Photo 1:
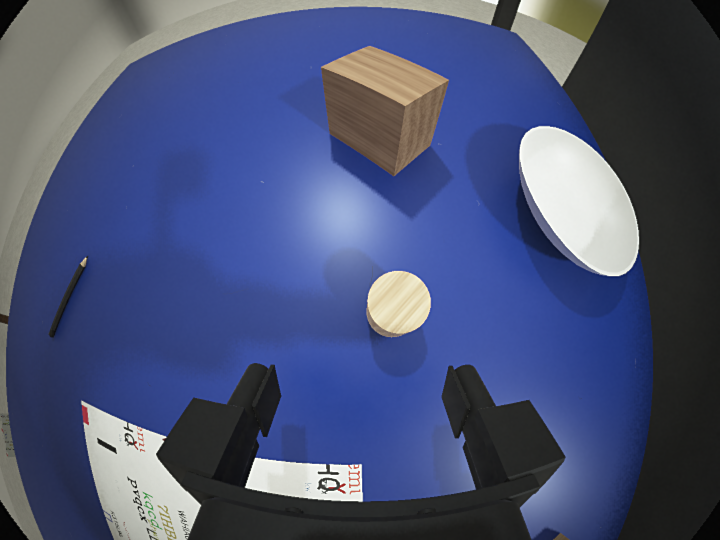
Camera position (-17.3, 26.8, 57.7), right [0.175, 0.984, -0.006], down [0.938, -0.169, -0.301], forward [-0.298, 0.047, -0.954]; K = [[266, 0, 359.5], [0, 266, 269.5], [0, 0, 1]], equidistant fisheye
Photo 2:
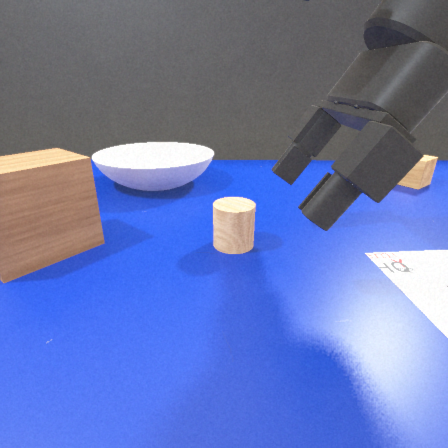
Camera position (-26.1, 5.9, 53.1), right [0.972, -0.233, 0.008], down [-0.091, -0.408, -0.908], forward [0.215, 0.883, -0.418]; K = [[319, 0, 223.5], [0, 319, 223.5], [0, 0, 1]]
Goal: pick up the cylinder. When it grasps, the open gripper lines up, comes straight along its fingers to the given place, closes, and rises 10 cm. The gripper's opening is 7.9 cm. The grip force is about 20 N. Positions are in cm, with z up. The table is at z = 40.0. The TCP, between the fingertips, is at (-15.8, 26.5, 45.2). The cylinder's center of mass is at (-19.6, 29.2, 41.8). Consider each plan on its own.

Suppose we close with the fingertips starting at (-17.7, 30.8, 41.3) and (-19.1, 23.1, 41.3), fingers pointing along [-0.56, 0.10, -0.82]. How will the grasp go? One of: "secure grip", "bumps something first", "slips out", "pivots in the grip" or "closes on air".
slips out

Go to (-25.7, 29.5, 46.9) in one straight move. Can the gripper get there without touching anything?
Yes

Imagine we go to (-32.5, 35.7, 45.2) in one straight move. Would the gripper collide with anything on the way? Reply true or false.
true
